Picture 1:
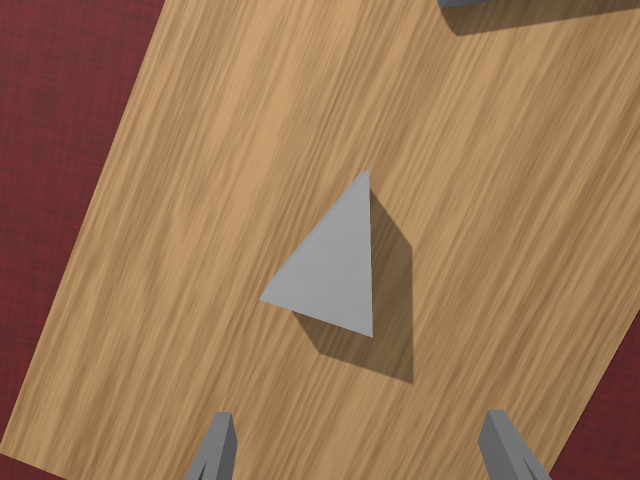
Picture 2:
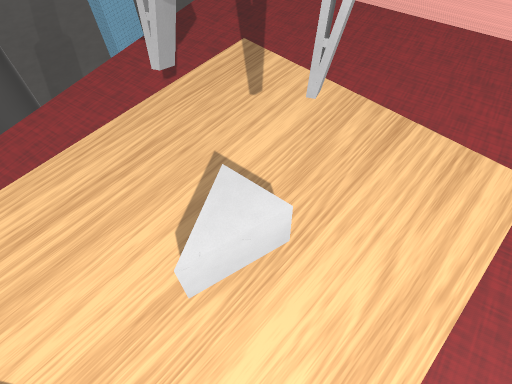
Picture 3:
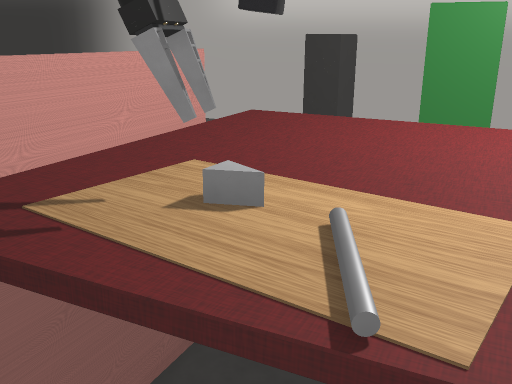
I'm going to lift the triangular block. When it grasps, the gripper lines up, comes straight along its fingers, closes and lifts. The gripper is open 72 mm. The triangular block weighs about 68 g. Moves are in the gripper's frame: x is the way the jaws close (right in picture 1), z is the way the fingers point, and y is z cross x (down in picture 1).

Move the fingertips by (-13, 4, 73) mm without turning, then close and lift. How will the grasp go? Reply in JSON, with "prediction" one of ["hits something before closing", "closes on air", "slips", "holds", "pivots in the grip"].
{"prediction": "holds"}
